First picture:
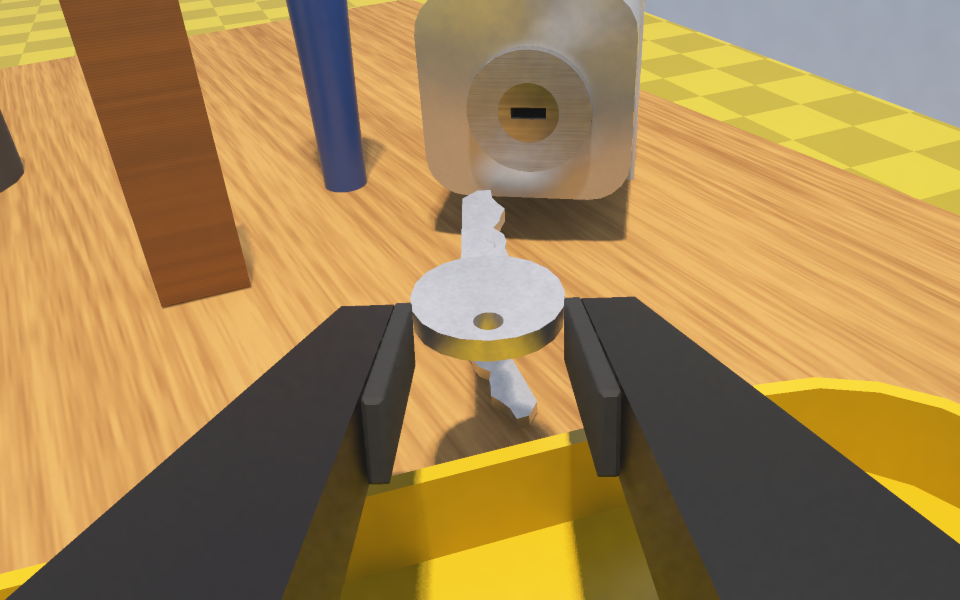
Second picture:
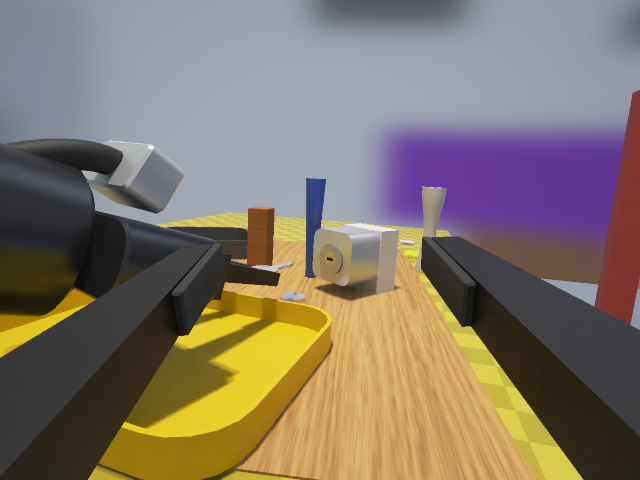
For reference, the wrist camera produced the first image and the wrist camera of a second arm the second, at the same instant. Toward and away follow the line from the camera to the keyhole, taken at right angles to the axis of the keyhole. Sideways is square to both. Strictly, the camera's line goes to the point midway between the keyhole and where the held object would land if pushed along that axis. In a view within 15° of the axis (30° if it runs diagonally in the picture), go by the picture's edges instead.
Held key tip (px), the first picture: (484, 196)
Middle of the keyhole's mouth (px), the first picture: (528, 113)
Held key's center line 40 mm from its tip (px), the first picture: (488, 330)
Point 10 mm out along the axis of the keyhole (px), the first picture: (521, 130)
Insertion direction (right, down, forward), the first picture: [0.19, -0.55, 0.82]
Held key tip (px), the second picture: (292, 264)
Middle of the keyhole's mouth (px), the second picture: (329, 259)
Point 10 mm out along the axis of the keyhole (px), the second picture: (321, 260)
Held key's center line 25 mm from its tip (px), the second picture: (271, 269)
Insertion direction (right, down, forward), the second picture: [0.73, -0.07, 0.68]
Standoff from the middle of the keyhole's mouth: 42 mm
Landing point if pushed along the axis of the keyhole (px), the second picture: (328, 258)
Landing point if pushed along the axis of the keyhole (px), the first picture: (519, 113)
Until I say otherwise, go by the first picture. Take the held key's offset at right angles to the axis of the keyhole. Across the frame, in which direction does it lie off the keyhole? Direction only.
left
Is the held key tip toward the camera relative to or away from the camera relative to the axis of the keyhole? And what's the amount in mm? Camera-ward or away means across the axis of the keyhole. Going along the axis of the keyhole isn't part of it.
Away, 1 mm
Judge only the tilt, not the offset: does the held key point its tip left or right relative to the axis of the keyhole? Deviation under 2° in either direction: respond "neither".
Left
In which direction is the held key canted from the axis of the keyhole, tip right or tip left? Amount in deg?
Left, 11°
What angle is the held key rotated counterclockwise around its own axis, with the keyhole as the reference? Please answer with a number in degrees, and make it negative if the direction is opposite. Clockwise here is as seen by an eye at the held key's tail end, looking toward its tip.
-1
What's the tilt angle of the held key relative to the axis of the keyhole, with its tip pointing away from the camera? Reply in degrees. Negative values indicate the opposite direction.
4
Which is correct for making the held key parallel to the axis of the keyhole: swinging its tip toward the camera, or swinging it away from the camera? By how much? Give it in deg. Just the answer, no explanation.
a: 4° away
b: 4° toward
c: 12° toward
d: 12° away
b
